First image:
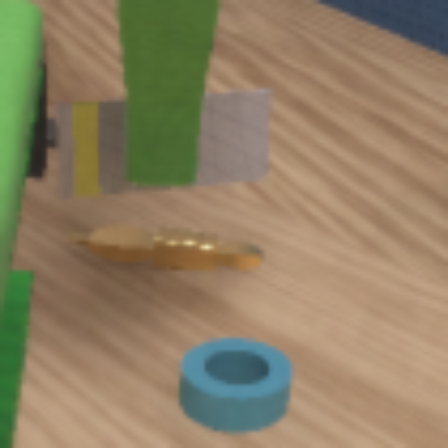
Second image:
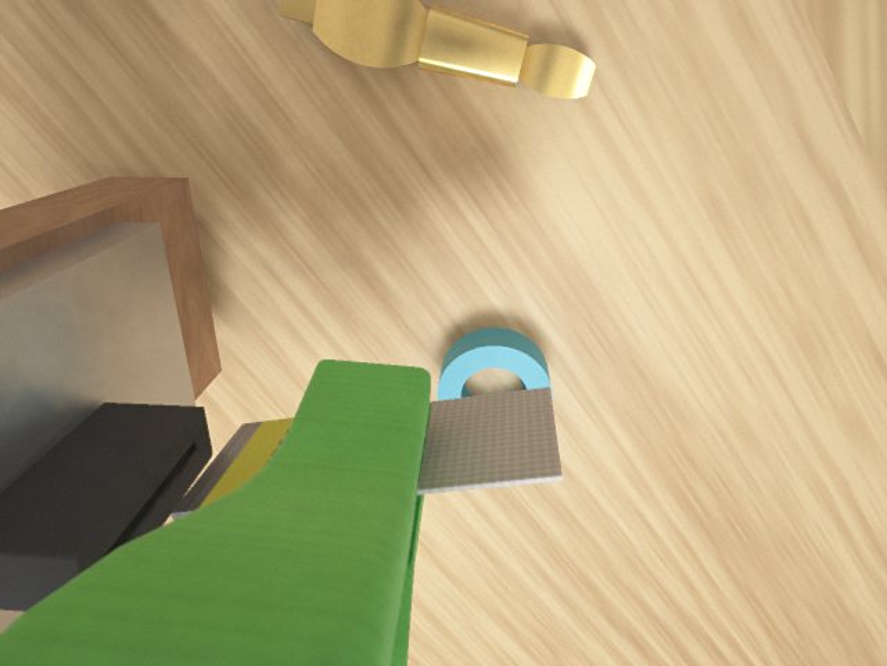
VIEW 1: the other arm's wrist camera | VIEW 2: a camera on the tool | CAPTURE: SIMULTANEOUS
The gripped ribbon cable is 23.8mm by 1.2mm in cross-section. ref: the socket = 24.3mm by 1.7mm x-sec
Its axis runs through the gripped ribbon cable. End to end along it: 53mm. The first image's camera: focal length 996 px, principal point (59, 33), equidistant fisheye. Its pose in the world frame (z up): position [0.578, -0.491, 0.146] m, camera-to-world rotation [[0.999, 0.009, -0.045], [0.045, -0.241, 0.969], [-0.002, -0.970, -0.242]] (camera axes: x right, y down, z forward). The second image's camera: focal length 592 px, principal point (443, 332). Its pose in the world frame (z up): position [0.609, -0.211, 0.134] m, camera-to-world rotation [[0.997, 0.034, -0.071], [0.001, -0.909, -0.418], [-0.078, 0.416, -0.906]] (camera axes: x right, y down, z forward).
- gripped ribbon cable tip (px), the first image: (56, 151)
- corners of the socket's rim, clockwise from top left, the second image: (196, 440), (198, 449), (108, 567), (104, 557)
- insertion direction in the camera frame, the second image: [-1.00, -0.03, 0.07]
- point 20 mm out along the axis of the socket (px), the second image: (298, 503)
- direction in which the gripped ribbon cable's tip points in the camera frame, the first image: [-0.99, 0.05, -0.14]
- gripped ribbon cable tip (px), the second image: (211, 466)
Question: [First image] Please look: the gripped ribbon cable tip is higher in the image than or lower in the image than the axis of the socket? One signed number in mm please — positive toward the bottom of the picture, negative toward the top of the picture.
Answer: +10
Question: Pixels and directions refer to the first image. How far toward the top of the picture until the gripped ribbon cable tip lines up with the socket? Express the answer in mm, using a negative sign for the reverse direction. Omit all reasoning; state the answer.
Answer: +10
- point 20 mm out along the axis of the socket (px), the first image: (129, 110)
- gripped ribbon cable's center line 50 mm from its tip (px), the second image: (531, 430)
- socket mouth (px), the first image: (44, 109)
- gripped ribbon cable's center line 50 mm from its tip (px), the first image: (255, 136)
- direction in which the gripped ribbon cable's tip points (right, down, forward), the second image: [-0.98, 0.14, 0.17]
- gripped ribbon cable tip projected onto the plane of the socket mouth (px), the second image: (193, 465)
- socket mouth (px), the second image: (158, 495)
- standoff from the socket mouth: 3 mm
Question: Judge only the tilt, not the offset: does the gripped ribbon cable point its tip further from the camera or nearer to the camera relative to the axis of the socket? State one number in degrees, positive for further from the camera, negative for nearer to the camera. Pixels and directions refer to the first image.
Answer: -10
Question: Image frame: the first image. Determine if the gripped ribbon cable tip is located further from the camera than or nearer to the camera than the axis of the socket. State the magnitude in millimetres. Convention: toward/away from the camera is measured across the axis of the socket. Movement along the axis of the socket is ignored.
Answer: further, 1 mm
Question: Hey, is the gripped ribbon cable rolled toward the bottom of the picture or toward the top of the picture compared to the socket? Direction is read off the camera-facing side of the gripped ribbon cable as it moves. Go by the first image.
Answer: up
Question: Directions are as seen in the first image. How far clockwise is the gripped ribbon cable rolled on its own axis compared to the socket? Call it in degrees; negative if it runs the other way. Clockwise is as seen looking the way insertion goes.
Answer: +3
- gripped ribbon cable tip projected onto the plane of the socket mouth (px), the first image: (44, 151)
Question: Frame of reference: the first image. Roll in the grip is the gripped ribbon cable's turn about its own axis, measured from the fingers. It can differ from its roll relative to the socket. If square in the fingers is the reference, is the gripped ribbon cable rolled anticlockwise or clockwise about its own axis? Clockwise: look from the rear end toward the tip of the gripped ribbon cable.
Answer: clockwise
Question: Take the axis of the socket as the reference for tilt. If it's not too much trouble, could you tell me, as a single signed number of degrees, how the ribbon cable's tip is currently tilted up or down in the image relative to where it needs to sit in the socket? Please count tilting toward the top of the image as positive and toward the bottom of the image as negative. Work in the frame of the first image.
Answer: -5°
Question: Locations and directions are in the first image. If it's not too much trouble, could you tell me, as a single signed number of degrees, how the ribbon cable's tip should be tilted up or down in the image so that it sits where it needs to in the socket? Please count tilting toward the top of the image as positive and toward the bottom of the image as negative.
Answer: +5°
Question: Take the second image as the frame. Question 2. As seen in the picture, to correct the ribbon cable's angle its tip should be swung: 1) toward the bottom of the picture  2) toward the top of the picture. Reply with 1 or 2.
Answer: 2
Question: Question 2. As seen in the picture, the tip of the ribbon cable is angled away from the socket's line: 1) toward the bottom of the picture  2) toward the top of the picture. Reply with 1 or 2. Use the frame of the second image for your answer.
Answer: 1
